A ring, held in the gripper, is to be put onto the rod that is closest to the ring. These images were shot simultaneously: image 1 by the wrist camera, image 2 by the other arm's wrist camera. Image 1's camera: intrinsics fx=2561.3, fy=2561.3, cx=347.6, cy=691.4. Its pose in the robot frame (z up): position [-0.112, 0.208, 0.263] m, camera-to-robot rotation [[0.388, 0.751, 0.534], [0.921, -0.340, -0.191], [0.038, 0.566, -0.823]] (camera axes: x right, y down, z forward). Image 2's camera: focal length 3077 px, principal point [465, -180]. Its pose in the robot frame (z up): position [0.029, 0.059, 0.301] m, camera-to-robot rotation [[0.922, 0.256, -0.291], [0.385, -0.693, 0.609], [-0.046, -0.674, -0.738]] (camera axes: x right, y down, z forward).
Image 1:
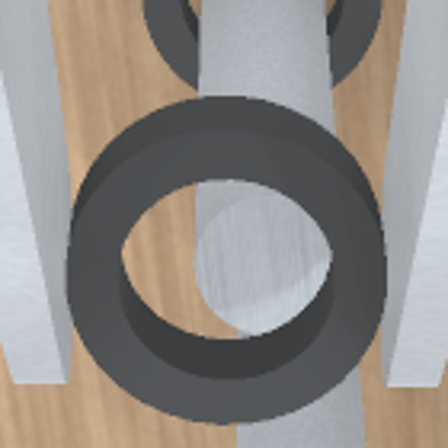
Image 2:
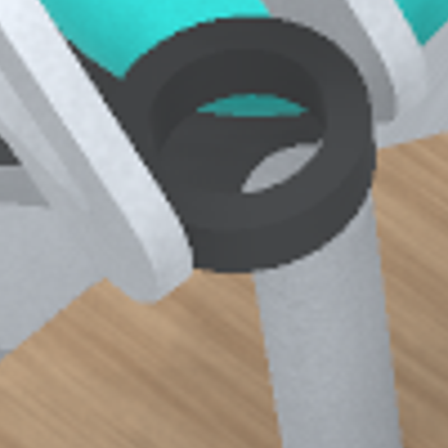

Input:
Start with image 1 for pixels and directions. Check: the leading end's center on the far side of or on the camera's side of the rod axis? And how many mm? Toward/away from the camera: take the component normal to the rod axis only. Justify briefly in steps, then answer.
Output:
Image 1: leading end at [226, 243], rod at [270, 266]
Image 2: leading end at [245, 165], rod at [306, 198]
Let g be the gap along the axis, d the offset away from image 1's camera, and s the offset to the right in image 1
s ≈ -2.9 mm
In image 1 it looks -1.6 mm out along the axis: 0.42 g + 0.91 d + 0.02 s = -1.6
In image 2 it looks 3.1 mm out along the axis: 0.59 g - 0.66 d + 0.47 s = 3.1
Solving: g = 3.7 mm, d = -3.4 mm
Final answer: 3.4 mm to the camera's side
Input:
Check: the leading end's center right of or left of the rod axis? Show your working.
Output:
Leading end at [226, 243], rod at [270, 266]
Gap along the axis ≈ 3.8 mm
Pushed straight on, it lands at [226, 219]
Its miss has a component of 43.1 px left
Scale that way ≈ 15.08 px/mm
Offset = 43.1 / 15.08 = 2.9 mm
Final answer: Left
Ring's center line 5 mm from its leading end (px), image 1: [226, 276]
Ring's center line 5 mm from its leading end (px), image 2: [238, 126]
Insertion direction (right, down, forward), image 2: [0.05, 0.67, 0.74]
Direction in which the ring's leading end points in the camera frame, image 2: [0.05, 0.68, 0.73]
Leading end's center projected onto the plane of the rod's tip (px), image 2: [250, 194]
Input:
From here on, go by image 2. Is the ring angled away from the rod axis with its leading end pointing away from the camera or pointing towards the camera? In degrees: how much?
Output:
0°
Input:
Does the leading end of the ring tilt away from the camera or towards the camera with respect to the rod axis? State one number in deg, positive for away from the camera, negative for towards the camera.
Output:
0
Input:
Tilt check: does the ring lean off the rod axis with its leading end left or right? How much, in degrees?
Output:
0°
